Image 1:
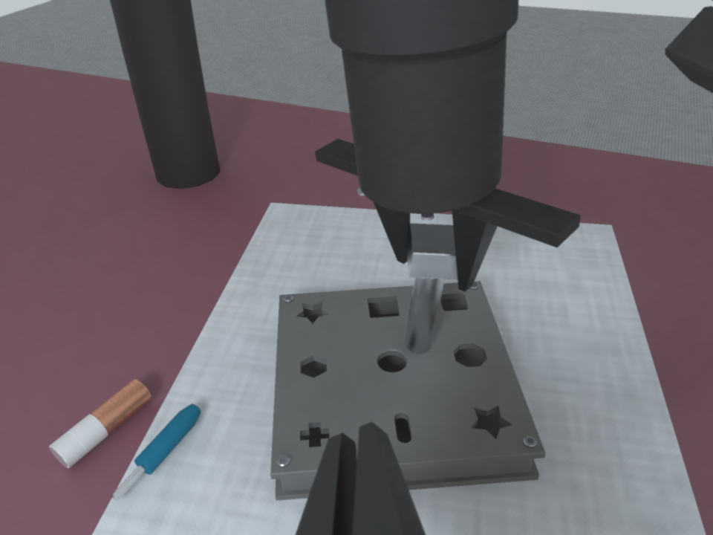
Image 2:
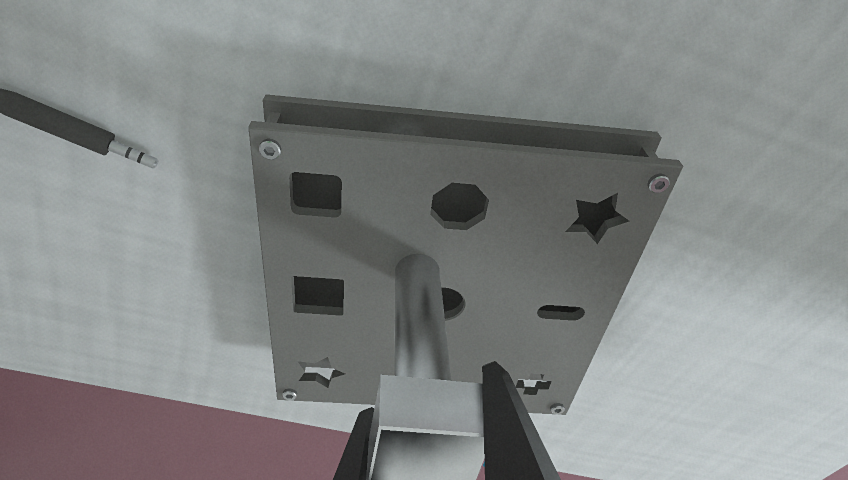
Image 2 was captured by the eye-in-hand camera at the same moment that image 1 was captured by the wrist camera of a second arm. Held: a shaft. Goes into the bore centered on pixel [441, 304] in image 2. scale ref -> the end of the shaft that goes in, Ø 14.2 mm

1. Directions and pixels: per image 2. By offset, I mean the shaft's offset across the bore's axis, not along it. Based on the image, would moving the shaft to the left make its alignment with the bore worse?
Yes
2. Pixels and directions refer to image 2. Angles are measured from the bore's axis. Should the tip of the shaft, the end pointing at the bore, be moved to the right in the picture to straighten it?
Yes
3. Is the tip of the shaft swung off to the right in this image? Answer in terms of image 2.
No.
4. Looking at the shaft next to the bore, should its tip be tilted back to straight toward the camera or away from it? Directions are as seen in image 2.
Its tip should be tilted back toward the camera.
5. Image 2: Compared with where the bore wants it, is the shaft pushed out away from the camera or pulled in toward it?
Pulled in
